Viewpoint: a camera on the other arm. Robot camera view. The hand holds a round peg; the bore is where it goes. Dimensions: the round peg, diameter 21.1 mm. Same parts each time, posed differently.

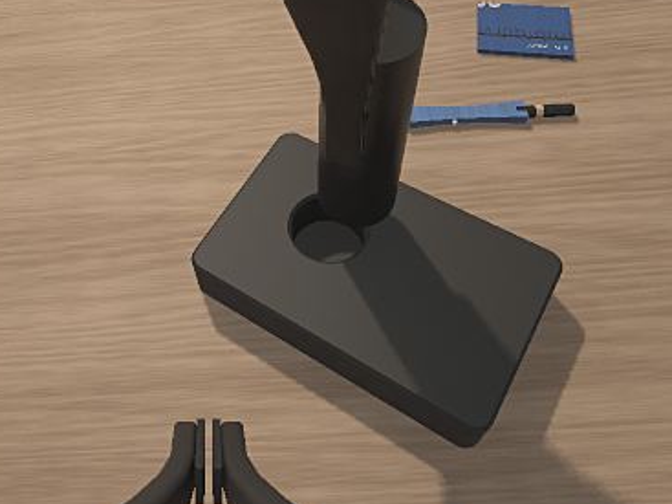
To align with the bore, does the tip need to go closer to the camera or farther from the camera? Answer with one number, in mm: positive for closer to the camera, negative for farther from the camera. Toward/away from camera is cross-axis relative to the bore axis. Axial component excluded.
4.7
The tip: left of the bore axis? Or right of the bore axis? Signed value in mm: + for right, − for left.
6.9
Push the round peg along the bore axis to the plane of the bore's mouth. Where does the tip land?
(354, 214)
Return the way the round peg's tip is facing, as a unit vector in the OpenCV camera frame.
[0.12, 0.58, 0.81]

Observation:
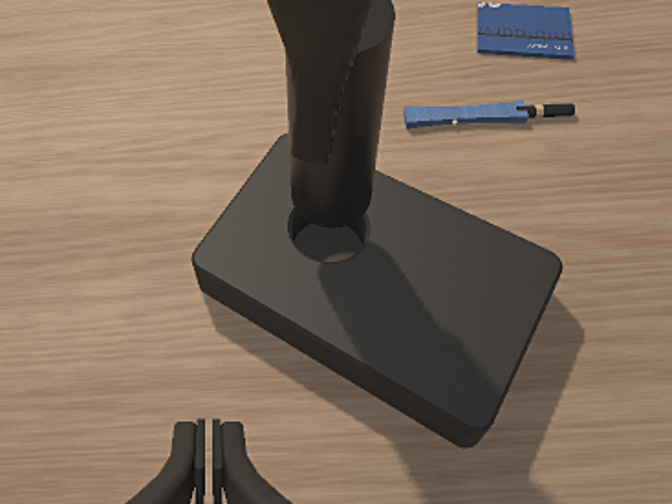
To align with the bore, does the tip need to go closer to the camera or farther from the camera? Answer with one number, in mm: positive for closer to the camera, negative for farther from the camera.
0.0
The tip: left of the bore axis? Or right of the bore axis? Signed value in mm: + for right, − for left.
0.2
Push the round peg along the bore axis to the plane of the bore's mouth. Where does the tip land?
(329, 226)
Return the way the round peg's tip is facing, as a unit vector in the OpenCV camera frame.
[0.12, 0.58, 0.81]

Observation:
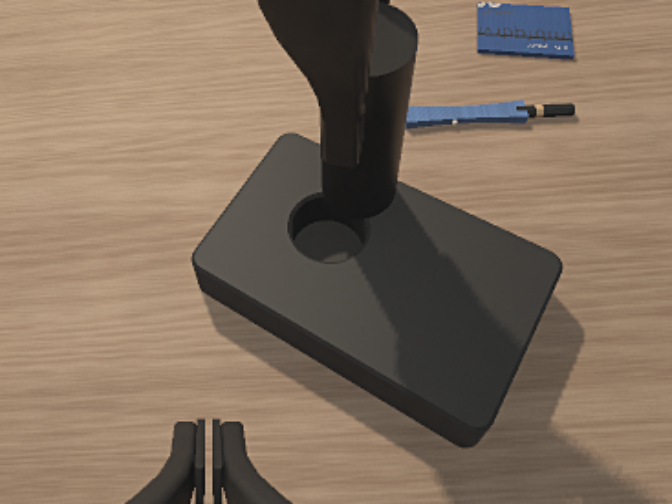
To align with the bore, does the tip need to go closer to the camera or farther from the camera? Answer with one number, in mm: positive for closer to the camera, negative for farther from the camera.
12.2
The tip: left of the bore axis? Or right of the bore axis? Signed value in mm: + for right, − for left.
7.5
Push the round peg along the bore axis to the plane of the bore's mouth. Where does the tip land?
(357, 192)
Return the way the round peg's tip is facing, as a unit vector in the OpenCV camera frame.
[0.15, 0.53, 0.83]
